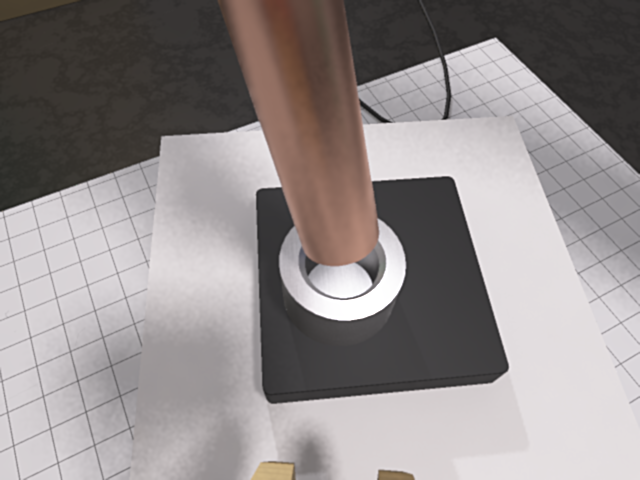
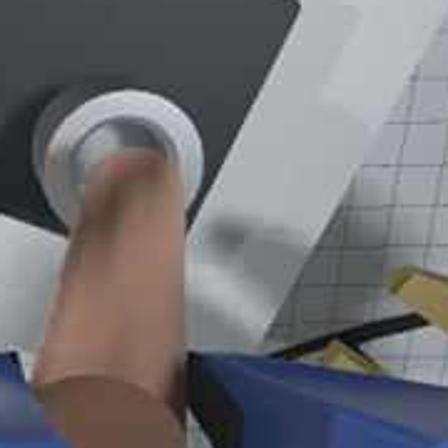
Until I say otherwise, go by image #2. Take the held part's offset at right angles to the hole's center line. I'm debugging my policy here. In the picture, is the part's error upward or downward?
Downward

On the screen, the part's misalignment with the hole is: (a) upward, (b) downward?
(b) downward

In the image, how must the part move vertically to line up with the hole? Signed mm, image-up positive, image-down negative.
+1.3 mm

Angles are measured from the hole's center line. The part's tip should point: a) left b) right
a

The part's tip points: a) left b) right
b

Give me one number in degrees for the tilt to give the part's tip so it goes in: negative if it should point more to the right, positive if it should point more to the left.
+16°

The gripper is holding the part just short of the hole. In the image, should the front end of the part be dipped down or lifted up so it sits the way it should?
down

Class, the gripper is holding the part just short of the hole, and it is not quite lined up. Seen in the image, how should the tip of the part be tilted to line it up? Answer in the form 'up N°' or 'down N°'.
down 6°

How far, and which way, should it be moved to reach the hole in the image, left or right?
0.8 mm right
